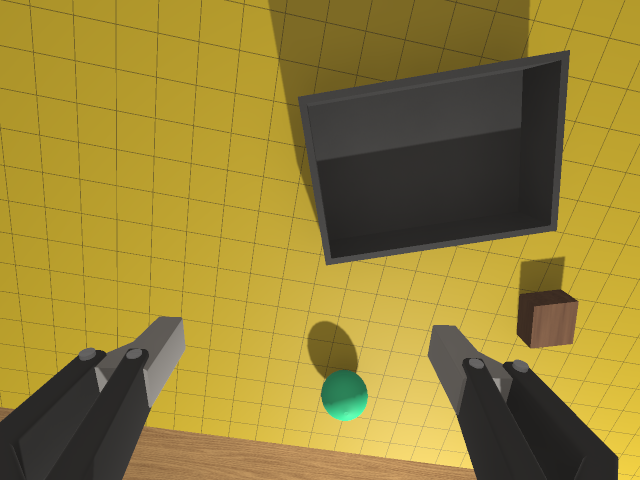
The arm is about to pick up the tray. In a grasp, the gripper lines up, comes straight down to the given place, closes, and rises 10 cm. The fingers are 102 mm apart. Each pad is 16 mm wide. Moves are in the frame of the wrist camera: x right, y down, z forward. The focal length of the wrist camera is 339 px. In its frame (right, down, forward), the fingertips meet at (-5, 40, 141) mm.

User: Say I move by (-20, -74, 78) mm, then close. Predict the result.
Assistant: It's held firmly, and lifts cleanly.

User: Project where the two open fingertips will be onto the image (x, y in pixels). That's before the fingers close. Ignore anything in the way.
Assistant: (201, 185) and (359, 191)

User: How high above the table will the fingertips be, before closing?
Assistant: 13 mm
